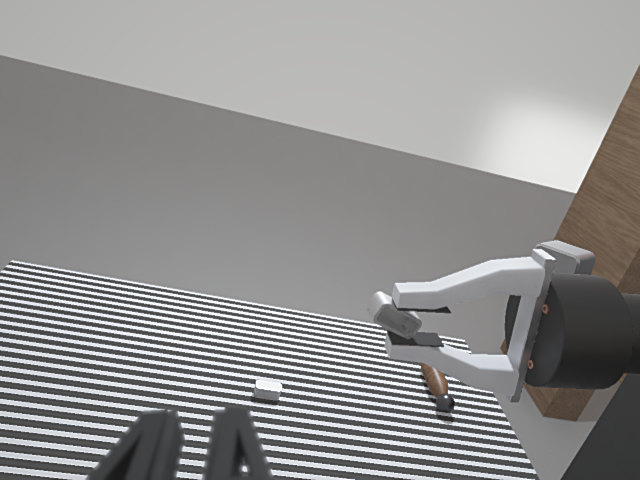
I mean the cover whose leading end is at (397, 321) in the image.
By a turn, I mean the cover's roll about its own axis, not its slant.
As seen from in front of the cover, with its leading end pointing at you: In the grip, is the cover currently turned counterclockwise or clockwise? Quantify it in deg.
clockwise, 27 degrees
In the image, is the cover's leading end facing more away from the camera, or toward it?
toward
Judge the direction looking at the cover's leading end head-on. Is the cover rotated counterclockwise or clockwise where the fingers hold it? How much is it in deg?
clockwise, 27 degrees
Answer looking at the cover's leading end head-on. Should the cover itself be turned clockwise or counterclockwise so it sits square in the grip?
counterclockwise
